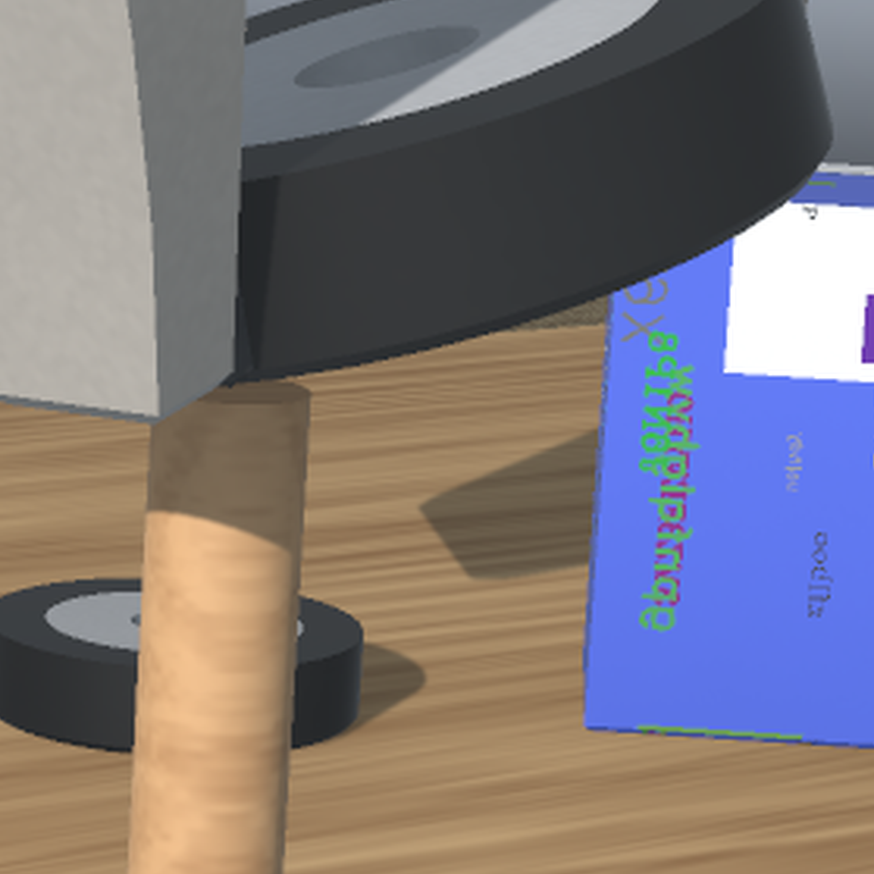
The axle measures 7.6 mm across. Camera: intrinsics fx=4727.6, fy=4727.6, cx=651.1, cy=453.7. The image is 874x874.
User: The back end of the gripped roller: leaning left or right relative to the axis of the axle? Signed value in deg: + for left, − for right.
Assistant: 18

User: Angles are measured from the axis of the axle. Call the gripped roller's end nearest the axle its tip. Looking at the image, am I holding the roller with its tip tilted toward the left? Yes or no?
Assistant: No

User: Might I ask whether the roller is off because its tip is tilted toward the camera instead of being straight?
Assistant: No

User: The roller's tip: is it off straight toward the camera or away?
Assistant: Away, by 5°.

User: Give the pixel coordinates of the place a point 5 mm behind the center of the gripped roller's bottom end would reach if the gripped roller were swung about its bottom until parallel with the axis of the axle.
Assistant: (443, 138)

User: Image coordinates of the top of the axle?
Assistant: (231, 388)

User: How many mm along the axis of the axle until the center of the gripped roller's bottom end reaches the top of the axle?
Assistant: 7.6 mm

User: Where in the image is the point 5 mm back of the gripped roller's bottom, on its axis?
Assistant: (410, 142)

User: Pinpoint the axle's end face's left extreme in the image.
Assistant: (152, 384)

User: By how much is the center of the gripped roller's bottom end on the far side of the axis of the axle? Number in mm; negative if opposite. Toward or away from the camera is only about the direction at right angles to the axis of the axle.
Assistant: 0.5

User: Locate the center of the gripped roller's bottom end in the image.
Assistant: (436, 242)

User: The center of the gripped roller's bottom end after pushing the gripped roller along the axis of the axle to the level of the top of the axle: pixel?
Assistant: (426, 398)
